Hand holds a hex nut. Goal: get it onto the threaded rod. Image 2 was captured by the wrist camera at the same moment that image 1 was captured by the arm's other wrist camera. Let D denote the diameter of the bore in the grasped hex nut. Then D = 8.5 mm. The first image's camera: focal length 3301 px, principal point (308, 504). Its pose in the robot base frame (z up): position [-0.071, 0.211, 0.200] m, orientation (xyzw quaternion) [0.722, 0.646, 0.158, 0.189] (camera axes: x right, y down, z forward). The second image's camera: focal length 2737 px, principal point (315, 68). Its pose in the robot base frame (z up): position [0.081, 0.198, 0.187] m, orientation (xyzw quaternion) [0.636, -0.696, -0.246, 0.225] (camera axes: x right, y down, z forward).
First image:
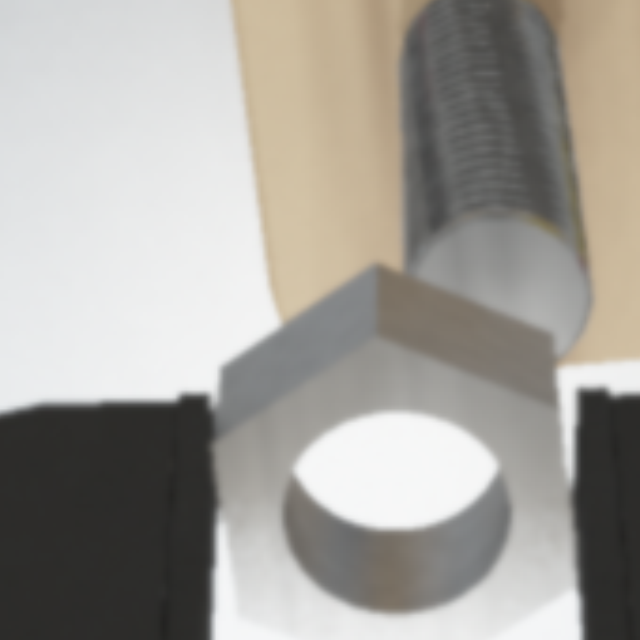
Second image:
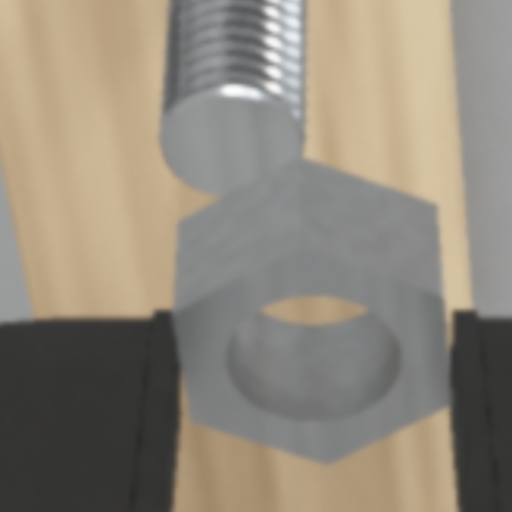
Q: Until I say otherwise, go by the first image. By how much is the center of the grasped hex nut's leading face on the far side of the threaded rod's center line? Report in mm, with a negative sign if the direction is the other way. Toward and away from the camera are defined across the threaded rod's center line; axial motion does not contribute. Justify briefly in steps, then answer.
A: The first image: leading end at (395, 432), threaded rod at (498, 300)
The second image: leading end at (313, 263), threaded rod at (232, 146)
Let g be the gap along the axis, d the offset away from the first image's camera, and s the offset to the right in the first image
s ≈ -4.4 mm
In the first image it looks 4.7 mm out along the axis: 0.42 g + 0.91 d + 0.03 s = 4.7
In the second image it looks 5.7 mm out along the axis: 0.65 g - 0.76 d + 0.06 s = 5.7
Solving: g = 10.0 mm, d = 0.7 mm
So: 0.7
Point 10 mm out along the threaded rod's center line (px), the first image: (507, 410)
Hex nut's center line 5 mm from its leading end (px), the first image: (396, 493)
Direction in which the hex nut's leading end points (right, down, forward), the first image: [0.02, -0.48, 0.88]
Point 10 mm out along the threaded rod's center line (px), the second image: (227, 276)
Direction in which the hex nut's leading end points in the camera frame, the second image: [0.00, -0.63, 0.78]
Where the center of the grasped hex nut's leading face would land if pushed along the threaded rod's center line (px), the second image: (314, 133)
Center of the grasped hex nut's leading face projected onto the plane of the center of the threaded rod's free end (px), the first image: (394, 321)
